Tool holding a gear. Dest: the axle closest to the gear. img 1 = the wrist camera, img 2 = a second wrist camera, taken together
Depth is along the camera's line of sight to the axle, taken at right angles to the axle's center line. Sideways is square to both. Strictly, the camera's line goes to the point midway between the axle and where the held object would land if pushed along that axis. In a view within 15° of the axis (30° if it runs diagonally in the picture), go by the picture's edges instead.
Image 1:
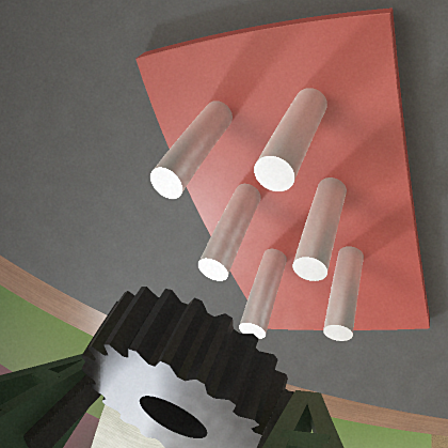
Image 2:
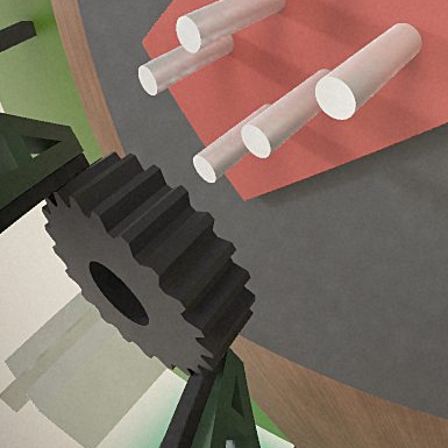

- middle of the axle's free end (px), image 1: (274, 174)
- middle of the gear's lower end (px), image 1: (196, 361)
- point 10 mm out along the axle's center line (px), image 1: (263, 197)
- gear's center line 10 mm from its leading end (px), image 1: (178, 404)
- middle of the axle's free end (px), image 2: (334, 98)
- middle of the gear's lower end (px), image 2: (165, 247)
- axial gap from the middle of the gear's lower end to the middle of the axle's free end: 58.7 mm
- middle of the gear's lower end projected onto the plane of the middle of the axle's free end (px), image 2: (336, 97)
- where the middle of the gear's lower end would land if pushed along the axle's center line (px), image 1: (273, 172)

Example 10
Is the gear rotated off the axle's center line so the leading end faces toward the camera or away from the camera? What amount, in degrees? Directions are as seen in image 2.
away, 9 degrees

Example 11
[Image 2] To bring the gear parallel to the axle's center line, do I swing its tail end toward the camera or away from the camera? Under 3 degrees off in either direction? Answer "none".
away

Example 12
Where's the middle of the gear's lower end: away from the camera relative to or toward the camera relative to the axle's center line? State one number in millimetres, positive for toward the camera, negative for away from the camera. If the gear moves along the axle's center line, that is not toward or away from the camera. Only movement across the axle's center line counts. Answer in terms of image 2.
0.7
